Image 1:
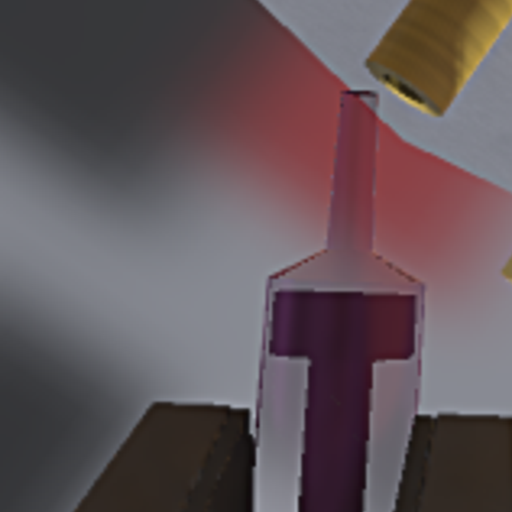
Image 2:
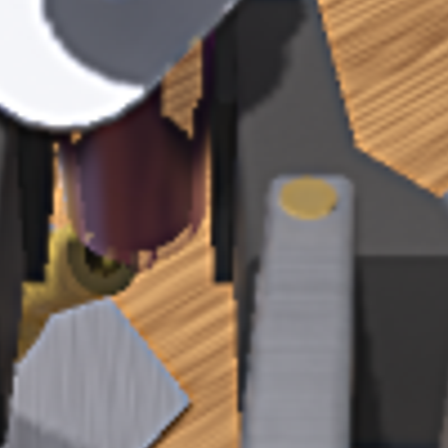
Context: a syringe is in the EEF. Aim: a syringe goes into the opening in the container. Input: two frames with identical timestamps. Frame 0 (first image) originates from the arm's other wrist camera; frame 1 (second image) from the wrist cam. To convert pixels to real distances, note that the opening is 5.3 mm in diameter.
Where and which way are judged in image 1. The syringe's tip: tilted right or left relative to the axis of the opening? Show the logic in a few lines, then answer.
Tip at (360, 92)
30 mm back along its center line: (339, 389)
If it were straight, that would be at (179, 339)
The difference has a component of 159.7 px right
At about 10.08 px/mm, that's 159.7 / 10.08 = 15.8 mm
Its back end leans asin(15.8 / 30) = 32° that way, so its tip points left
Final answer: left

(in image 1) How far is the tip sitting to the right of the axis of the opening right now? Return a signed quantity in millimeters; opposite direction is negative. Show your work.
Tip at (360, 92), opening at (403, 89)
Gap along the axis ≈ 2.9 mm
Pushed straight in, it lands at (376, 70)
Its miss has a component of 32.8 px left
Scale that way ≈ 9.46 px/mm
Offset = 32.8 / 9.46 = 3.5 mm
Final answer: -3.5
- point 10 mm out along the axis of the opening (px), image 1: (347, 166)
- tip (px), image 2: (139, 258)
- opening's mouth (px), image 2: (103, 255)
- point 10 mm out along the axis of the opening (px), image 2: (143, 240)
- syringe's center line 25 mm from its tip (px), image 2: (135, 175)
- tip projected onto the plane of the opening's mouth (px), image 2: (128, 262)
